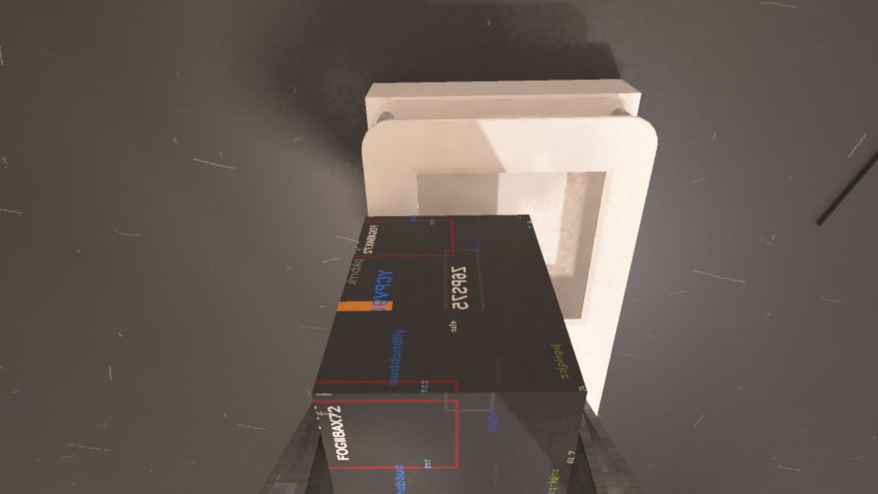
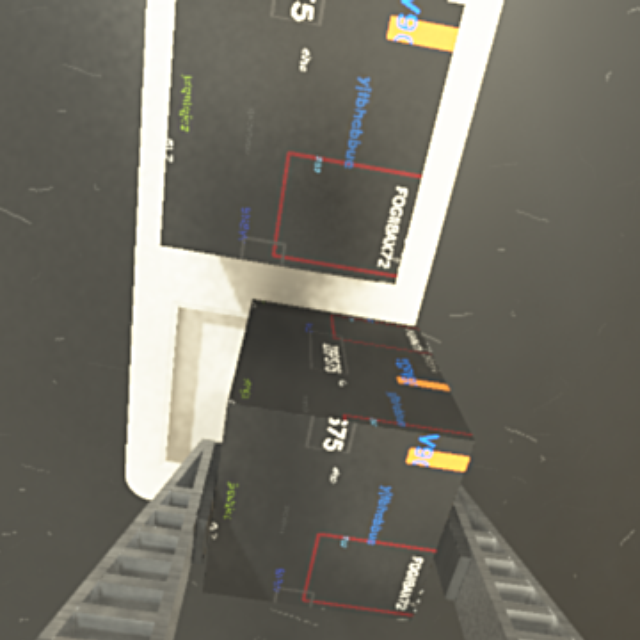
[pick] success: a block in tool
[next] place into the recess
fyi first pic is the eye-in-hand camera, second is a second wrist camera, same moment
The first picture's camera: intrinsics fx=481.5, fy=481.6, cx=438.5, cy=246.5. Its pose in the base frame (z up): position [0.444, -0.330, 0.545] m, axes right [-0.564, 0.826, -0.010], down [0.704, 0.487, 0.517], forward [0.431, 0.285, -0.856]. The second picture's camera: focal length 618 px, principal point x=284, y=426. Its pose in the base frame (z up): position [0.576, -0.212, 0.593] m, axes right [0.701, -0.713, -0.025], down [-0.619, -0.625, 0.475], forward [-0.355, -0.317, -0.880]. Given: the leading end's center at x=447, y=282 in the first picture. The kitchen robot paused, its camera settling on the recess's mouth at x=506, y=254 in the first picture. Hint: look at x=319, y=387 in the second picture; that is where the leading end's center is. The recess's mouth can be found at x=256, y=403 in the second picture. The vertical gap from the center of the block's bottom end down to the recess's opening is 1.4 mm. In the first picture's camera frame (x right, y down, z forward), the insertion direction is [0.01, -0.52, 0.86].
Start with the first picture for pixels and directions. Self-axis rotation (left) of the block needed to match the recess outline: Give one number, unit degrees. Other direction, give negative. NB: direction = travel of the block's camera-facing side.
0
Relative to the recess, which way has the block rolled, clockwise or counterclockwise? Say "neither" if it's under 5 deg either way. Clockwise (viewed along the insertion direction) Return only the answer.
neither
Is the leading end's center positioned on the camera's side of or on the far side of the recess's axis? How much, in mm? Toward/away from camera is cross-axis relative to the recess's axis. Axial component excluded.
Far side, 8 mm
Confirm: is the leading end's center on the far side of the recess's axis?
Yes
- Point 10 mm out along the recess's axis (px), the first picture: x=509, y=271
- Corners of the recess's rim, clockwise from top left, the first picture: x=416, y=175, x=606, y=172, x=581, y=320, x=423, y=322
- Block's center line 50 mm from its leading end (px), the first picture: x=449, y=398
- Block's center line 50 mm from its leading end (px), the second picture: x=325, y=471
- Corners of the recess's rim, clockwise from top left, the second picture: x=177, y=307, x=359, y=336, x=324, y=487, x=164, y=463
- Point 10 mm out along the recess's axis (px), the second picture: x=254, y=417
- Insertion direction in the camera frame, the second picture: [0.03, -0.48, 0.88]
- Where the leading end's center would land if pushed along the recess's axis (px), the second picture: x=319, y=385
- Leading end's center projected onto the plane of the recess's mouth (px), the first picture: x=447, y=279
